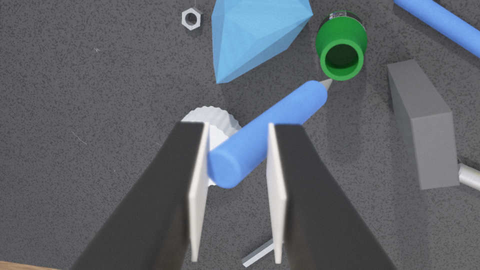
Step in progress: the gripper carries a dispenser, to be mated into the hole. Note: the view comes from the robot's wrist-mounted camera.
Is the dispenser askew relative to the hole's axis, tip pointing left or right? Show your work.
Tip at (330, 80)
50 mm back along its center line: (288, 114)
If it were straight, that would be at (328, 119)
The difference has a component of 39.9 px left
At about 2.79 px/mm, that's 39.9 / 2.79 = 14.3 mm
Its back end leans asin(14.3 / 50) = 17° that way, so its tip points right
Answer: right
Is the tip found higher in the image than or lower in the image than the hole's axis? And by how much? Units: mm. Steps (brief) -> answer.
Tip at (330, 80), hole at (341, 60)
Gap along the axis ≈ 12.2 mm
Pushed straight in, it lands at (331, 73)
Its miss has a component of 13.9 px down in the image
Scale that way ≈ 2.02 px/mm
Offset = 13.9 / 2.02 = 6.9 mm
Answer: lower, 6.9 mm
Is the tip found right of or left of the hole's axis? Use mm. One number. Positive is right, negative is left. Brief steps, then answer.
Tip at (330, 80), hole at (341, 60)
Gap along the axis ≈ 12.2 mm
Pushed straight in, it lands at (331, 73)
Its miss has a component of 9.2 px left
Scale that way ≈ 2.1 px/mm
Offset = 9.2 / 2.1 = 4.4 mm
Answer: -4.4
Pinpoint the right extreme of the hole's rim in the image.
(358, 61)
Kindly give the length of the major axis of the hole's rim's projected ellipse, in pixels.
34 px
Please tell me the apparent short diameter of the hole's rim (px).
32 px
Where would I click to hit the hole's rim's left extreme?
(324, 59)
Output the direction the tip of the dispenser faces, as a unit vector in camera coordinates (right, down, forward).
[0.49, -0.36, 0.80]
